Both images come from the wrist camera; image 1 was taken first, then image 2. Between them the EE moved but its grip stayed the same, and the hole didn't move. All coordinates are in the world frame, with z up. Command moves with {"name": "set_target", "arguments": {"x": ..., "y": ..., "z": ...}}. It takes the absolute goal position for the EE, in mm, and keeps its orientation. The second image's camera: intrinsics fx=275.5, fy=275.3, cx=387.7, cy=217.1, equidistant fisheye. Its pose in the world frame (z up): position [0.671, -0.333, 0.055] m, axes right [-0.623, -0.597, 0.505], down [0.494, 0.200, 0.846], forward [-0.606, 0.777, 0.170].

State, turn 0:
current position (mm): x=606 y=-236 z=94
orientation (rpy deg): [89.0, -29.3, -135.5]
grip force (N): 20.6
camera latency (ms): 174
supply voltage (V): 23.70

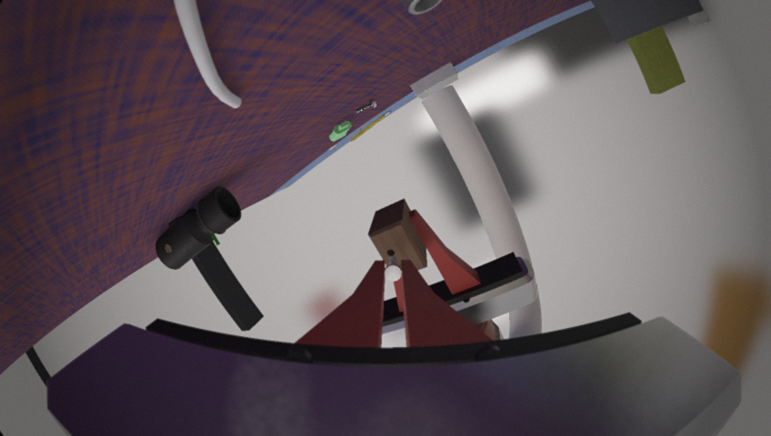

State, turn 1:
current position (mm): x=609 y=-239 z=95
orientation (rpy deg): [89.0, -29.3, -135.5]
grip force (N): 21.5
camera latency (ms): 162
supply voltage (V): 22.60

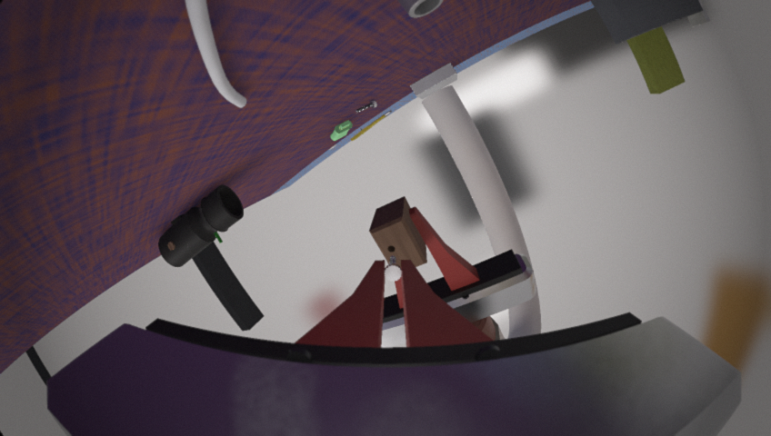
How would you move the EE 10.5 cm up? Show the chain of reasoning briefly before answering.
Now at x=609 y=-239 z=95
Move by x=0 y=0 z=105
x: 609 + 0 = 609
y: -239 + 0 = -239
z: 95 + 105 = 200
Final answer: {"name": "set_target", "arguments": {"x": 609, "y": -239, "z": 200}}
